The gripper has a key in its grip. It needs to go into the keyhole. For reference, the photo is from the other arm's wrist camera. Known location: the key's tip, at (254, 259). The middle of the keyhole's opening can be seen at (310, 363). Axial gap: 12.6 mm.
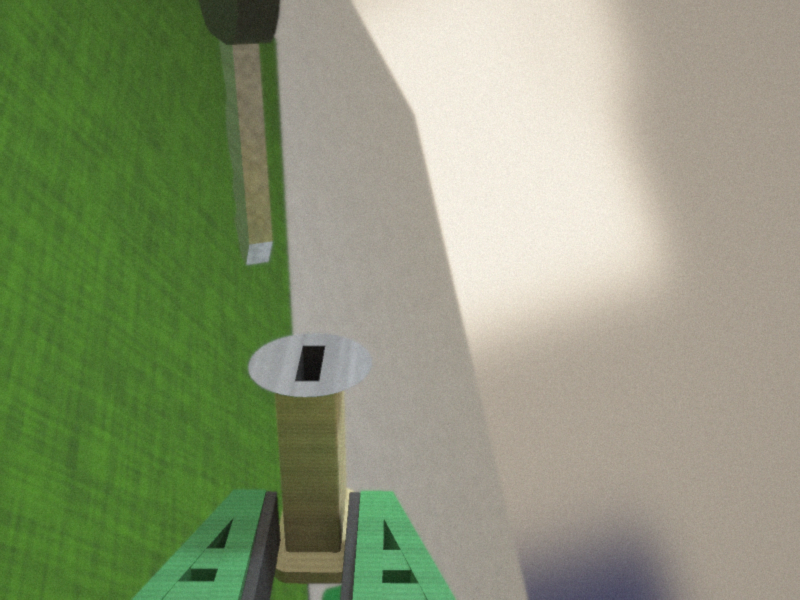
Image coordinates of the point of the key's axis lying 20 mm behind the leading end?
(237, 42)
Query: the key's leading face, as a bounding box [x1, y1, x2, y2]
[241, 253, 268, 264]
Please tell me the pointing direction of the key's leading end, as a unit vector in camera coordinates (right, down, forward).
[-0.01, 0.89, 0.45]
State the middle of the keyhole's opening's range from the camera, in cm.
8.2 cm
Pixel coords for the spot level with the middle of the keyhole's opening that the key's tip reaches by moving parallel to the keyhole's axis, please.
(263, 370)
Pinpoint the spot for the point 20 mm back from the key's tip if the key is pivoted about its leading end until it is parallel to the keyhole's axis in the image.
(238, 42)
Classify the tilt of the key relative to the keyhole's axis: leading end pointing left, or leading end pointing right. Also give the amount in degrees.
0°
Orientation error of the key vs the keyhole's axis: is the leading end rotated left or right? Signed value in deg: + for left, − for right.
0
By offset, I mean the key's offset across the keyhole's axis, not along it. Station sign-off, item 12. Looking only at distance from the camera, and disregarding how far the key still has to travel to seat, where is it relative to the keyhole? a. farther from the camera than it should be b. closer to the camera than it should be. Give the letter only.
b
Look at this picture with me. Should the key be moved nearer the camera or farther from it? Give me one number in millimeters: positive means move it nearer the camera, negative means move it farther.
-1 mm
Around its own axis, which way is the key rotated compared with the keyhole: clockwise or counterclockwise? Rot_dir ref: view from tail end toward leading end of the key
Counterclockwise
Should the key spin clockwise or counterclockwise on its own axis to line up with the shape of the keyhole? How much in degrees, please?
Clockwise, 22°
